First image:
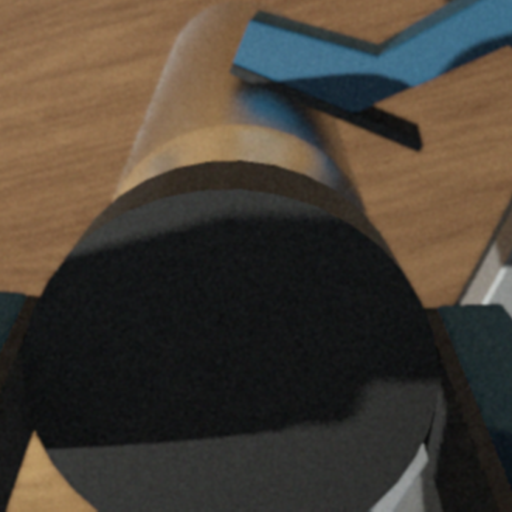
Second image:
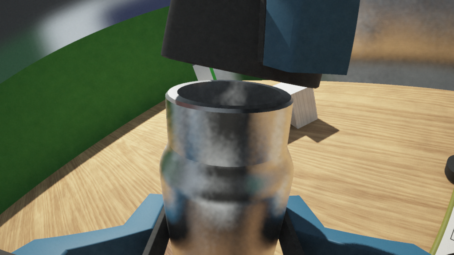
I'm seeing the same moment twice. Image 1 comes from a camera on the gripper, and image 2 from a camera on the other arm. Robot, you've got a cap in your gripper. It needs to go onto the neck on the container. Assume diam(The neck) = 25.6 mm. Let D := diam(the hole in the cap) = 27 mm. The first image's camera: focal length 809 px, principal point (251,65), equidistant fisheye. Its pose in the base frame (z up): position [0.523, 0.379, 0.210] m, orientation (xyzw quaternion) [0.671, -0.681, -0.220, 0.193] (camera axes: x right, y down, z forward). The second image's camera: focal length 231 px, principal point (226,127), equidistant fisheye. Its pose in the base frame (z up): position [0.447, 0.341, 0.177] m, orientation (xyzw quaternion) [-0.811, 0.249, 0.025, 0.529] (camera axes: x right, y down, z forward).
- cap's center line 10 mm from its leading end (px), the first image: (229,383)
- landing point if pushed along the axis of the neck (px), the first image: (232,308)
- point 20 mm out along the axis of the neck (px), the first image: (234,469)
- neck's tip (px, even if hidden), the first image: (236,328)
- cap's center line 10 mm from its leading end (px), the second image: (250,20)
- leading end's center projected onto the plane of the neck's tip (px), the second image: (239,89)
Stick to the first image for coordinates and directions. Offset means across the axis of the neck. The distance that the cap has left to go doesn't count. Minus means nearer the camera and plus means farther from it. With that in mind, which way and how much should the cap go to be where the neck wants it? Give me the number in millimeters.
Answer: +2 mm
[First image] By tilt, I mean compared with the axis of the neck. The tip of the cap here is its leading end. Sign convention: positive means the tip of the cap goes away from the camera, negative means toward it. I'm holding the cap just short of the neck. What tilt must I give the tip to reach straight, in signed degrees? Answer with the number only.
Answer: -10
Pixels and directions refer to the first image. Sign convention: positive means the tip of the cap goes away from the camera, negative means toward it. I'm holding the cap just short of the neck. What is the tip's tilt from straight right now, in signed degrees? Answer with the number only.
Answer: 10
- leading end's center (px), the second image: (240,68)
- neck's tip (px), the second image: (229,90)
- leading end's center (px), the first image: (232,334)
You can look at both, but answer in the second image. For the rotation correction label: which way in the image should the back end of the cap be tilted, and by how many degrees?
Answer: Left, 9°
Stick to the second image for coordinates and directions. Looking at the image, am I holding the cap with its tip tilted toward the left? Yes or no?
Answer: Yes
